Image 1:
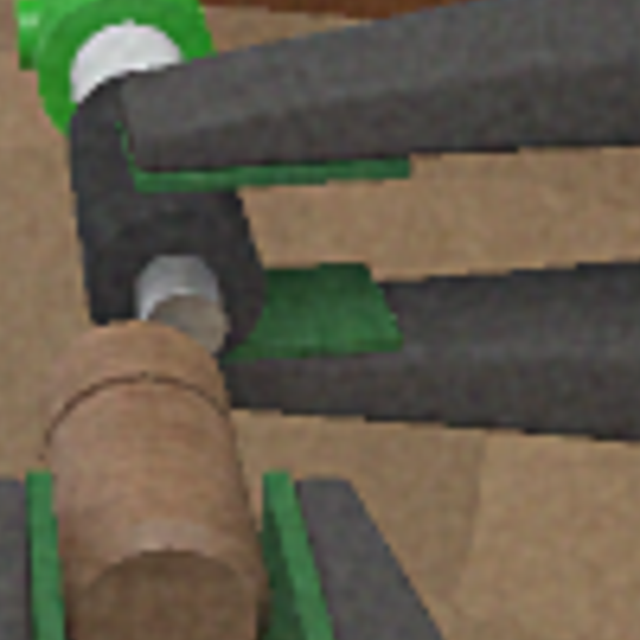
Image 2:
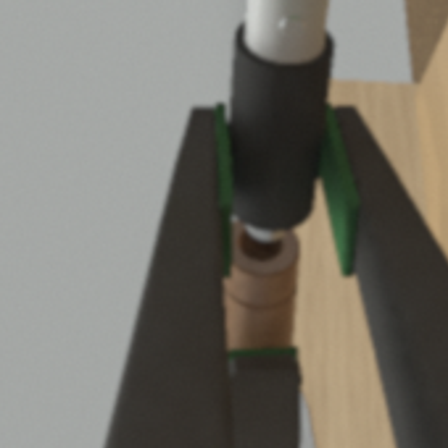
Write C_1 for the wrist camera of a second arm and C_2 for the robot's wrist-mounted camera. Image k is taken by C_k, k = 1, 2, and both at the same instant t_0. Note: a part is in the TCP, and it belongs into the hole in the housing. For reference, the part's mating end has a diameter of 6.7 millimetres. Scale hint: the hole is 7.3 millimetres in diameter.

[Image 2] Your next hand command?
Tilt the part's back end 2° left, pivoting on its leading end. Move the part 0.7 mm left and 4.7 mm to the far side. Then guide it straight in.
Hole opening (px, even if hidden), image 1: (131, 398)
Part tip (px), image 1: (184, 330)
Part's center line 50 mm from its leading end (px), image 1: (128, 78)
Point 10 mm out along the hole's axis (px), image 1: (120, 324)
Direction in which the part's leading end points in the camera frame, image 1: [0.00, 0.34, -0.94]
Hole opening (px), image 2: (261, 242)
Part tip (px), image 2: (266, 224)
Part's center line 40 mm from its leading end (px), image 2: (287, 10)
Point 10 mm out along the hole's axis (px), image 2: (263, 197)
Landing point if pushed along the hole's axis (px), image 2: (264, 265)
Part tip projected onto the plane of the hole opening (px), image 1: (198, 397)
